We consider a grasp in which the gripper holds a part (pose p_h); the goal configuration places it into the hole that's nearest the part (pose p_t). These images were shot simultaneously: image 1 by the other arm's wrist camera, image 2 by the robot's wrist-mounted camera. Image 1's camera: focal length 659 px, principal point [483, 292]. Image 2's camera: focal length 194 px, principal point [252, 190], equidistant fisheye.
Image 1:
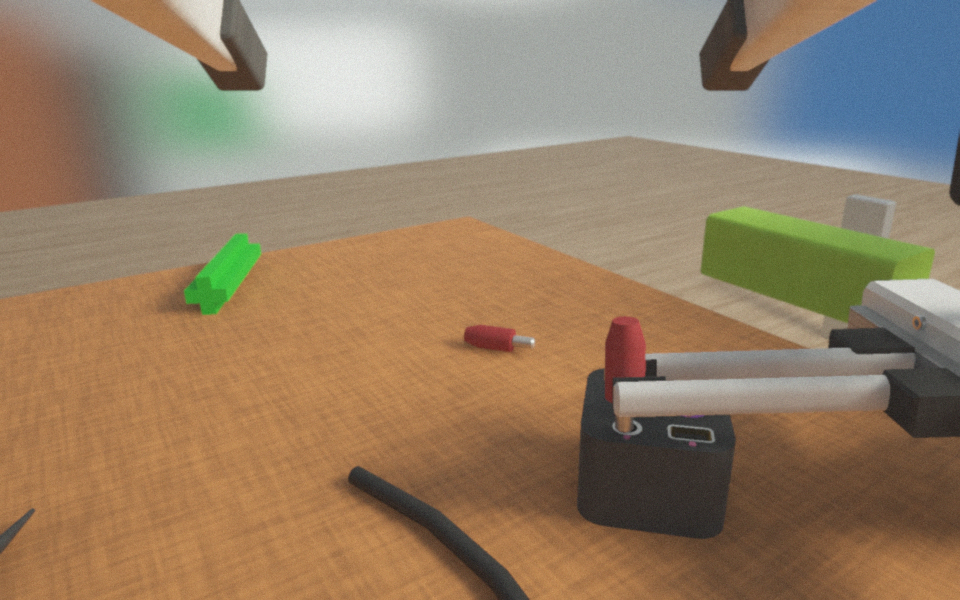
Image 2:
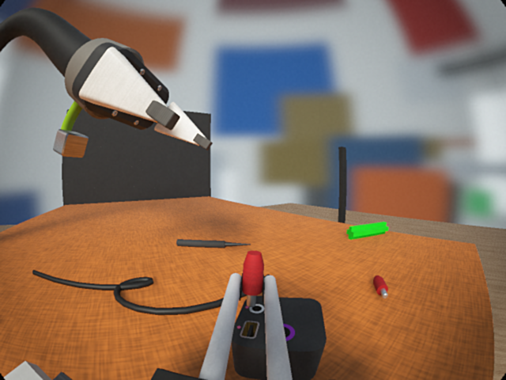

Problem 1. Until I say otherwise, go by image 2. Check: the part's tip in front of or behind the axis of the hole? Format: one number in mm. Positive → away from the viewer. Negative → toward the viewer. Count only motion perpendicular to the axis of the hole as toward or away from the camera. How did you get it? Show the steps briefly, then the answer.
Image 2: tip at [251, 305], hole at [256, 308]
Image 1: tip at [624, 429], hole at [627, 427]
Let g be the gap along the axis, d the offset away from image 2's camera, and s the offset to the right in image 2
s ≈ -3.4 mm
In image 2 it looks 2.0 mm out along the axis: 0.78 g + 0.63 d + 0.01 s = 2.0
In image 1 it looks -0.9 mm across the axis (right is positive): -0.97 d - 0.23 s = -0.9
Solving: g = 1.2 mm, d = 1.7 mm
Answer: 1.7
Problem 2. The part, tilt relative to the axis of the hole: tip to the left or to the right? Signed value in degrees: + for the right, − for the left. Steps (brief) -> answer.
Tip at [251, 305]
30 mm back along its center line: [253, 261]
If it were straight, that would be at [250, 262]
The difference has a component of 3.7 px to the right
At about 1.84 px/mm, that's 3.7 / 1.84 = 2.0 mm
Its upper end leans asin(2.0 / 30) = 4° that way, so its tip points to the left
Answer: -4
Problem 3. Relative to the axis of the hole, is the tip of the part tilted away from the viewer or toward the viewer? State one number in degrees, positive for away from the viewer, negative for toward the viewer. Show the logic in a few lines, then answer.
If it were straight, the part would be seen about 52° from end-on
It's seen about 54° from end-on
Its upper end leans 54 - 52 = 2° away from the viewer, so its tip points toward the viewer
Answer: -2
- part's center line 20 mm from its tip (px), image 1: [624, 369]
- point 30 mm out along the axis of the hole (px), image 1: [633, 338]
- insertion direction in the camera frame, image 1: [0.02, 0.93, 0.36]
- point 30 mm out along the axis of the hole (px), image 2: [256, 265]
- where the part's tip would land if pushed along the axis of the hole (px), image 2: [251, 306]
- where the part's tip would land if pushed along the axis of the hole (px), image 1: [623, 433]
